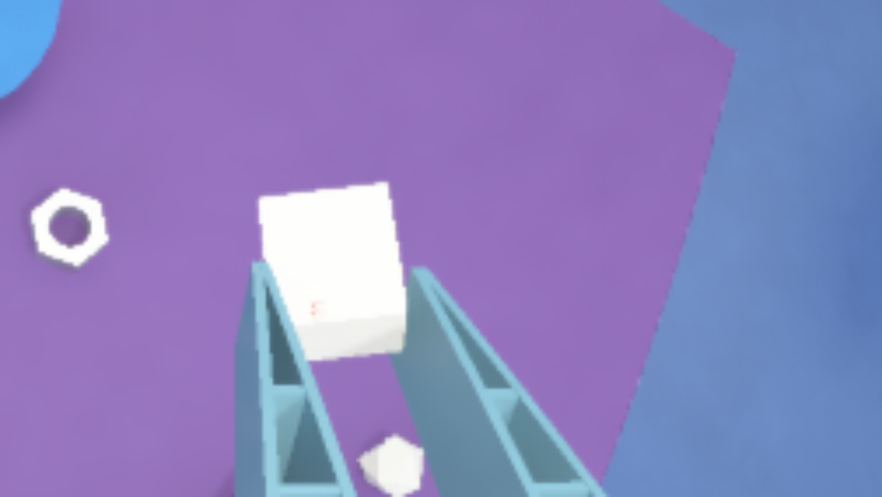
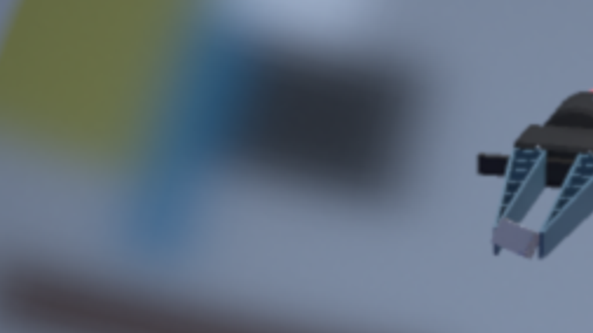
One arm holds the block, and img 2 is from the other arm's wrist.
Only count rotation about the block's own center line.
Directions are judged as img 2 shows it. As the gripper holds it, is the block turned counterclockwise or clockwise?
clockwise

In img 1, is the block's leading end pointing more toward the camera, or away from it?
away

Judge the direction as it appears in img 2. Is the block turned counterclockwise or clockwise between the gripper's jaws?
clockwise

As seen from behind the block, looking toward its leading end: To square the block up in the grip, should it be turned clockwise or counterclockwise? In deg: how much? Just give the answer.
clockwise, 18°
